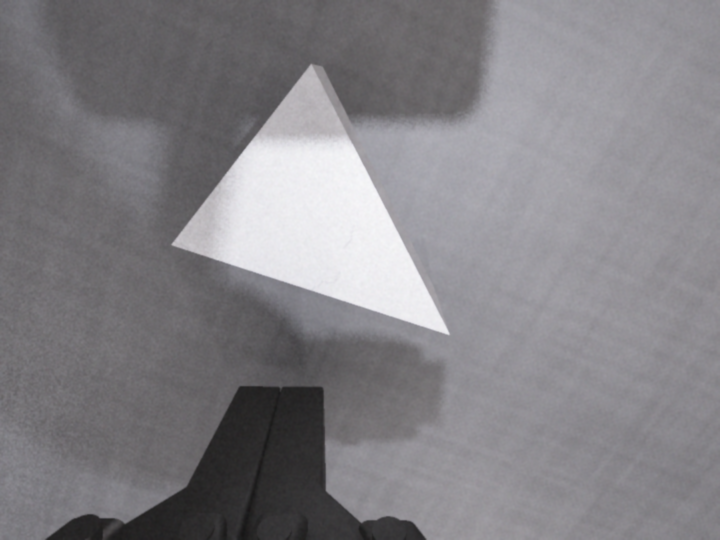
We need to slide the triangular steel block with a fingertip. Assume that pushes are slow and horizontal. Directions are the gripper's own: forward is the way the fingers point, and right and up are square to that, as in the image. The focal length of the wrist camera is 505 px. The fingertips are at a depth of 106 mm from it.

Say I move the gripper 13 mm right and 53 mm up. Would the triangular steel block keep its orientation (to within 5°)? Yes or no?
No

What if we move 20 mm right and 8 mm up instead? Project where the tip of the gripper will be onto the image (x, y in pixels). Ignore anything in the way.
(377, 395)
